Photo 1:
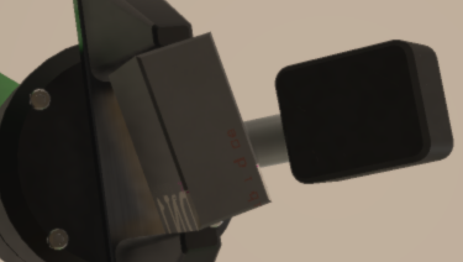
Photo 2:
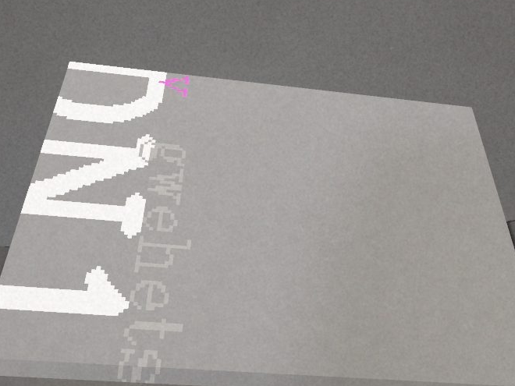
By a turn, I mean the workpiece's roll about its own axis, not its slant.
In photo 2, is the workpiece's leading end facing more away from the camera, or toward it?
Away
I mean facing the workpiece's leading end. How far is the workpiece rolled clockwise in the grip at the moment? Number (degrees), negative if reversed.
-13
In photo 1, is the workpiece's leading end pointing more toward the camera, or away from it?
Toward
